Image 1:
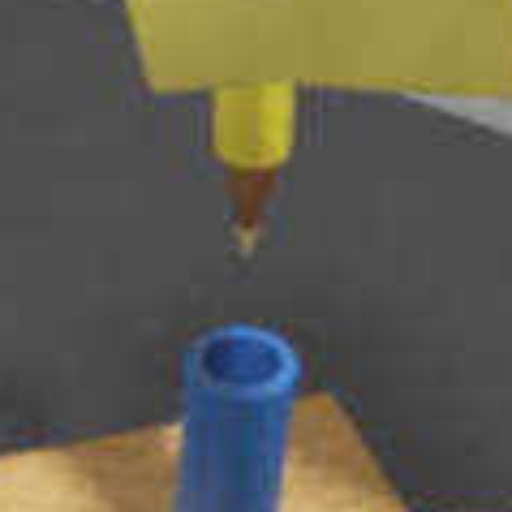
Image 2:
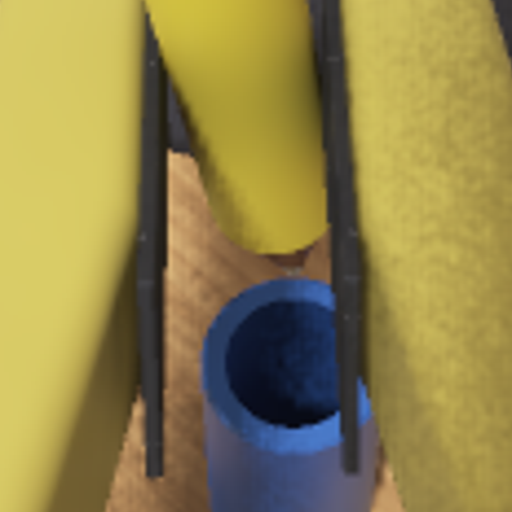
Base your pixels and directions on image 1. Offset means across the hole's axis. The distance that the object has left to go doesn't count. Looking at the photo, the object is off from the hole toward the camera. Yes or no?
No
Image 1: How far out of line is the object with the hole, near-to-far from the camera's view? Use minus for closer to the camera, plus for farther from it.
+1 mm
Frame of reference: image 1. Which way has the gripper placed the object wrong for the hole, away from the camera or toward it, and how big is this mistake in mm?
Away from the camera, 1 mm.
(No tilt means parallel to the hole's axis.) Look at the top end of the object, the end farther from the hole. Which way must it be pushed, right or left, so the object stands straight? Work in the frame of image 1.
Right
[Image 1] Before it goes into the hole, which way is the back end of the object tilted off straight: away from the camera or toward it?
The back end is tilted 5° toward the camera.
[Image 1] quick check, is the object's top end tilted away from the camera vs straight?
no
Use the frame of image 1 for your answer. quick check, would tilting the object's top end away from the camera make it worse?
no
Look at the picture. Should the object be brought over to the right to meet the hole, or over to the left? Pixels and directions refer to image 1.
right
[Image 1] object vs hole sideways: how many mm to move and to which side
1 mm, right
